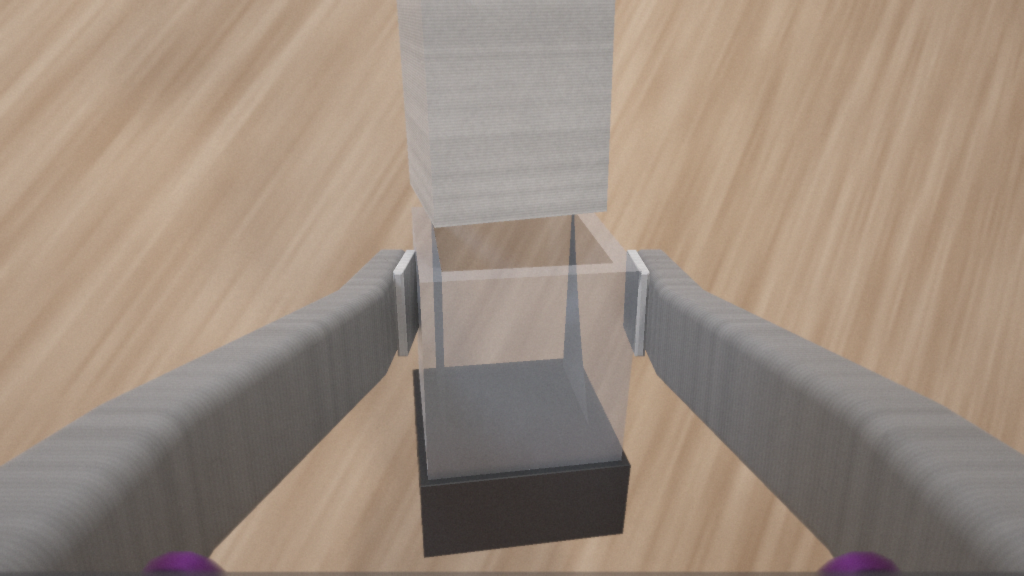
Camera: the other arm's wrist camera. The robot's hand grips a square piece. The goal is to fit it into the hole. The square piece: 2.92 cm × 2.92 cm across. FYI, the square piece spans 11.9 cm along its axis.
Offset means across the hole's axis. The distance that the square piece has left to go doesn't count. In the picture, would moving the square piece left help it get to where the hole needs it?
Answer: No

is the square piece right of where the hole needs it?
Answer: no

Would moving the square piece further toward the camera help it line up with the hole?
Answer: No

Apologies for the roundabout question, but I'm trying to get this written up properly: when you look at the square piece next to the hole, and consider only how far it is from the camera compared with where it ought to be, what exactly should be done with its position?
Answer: Move it farther from the camera

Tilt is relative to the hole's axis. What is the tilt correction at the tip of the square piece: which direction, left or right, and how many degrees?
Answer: Left, 2°

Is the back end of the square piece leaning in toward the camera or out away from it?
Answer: away

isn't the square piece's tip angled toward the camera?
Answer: yes

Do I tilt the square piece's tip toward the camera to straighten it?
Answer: No.
